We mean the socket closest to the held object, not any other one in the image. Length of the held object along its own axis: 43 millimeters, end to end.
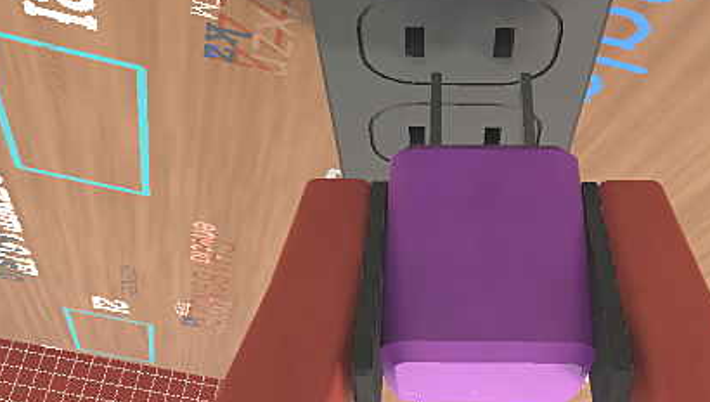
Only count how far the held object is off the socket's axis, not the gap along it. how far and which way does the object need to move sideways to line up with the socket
3.0 mm left
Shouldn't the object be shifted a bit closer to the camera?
Yes
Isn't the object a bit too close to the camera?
No
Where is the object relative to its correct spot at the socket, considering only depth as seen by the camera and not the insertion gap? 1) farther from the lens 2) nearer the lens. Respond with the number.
1
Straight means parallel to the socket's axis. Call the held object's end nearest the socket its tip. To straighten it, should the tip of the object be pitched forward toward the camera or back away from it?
The tip should be pitched forward toward the camera.
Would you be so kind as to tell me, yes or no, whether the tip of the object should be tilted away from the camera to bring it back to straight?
No
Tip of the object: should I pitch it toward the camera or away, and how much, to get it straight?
Toward, 4°
